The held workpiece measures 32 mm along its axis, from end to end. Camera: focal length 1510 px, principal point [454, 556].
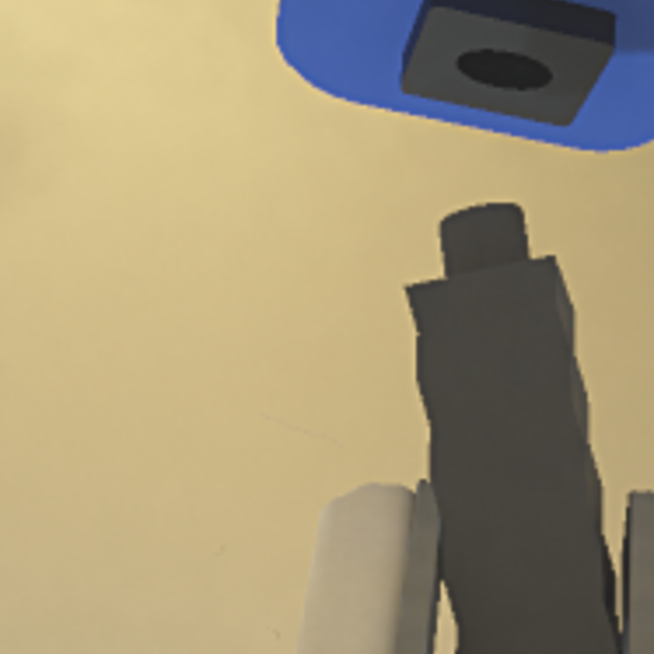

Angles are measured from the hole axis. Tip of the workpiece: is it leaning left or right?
Left.

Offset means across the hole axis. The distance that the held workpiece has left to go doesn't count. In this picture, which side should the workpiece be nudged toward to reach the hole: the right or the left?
It should be nudged toward the right.

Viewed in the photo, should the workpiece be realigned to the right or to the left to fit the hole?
Right

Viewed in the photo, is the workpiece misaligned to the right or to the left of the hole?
Left

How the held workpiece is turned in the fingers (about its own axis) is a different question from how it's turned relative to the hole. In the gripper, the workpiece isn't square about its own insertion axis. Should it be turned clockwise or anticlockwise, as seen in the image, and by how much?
clockwise, 10°

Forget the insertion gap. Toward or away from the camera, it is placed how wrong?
Too far away from the camera

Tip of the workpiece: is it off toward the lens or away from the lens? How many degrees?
Toward the lens, 3°

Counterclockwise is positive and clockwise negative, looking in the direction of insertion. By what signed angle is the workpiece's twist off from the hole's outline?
+27°

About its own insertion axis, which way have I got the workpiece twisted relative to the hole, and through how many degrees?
Counterclockwise, through 27 degrees.
